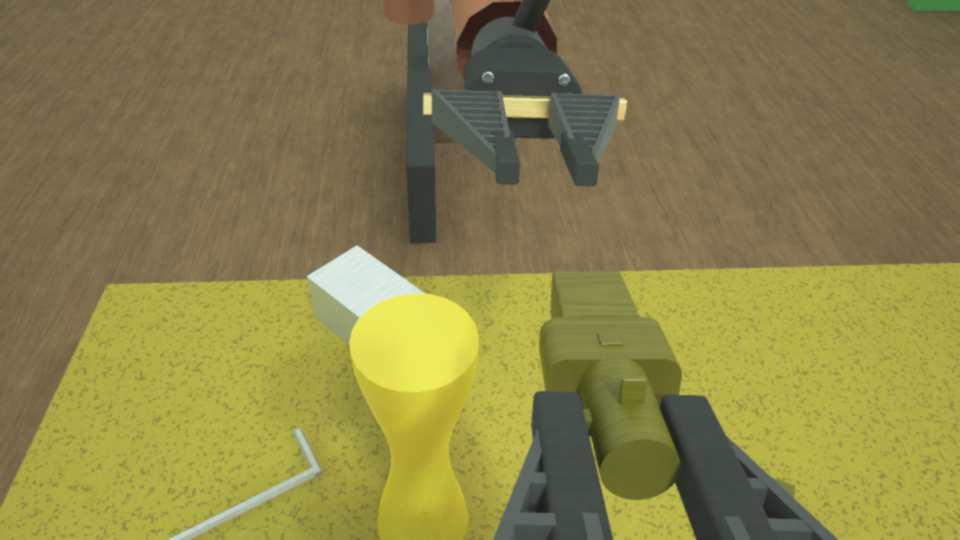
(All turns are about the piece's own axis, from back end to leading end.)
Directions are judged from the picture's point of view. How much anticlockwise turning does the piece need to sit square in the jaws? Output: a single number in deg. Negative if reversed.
-2
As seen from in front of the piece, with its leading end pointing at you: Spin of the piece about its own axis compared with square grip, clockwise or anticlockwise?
Clockwise
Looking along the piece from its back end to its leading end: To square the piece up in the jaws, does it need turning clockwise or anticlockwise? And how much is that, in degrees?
Clockwise, 2°
